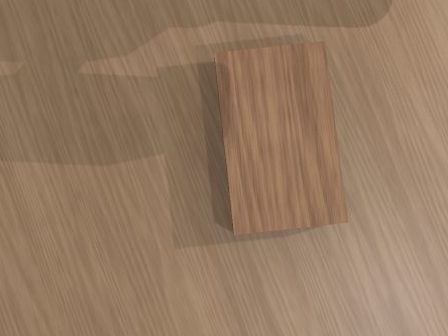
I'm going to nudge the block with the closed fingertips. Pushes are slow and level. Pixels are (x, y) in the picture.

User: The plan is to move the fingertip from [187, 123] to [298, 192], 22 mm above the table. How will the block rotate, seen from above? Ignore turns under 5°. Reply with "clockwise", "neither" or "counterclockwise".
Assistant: counterclockwise
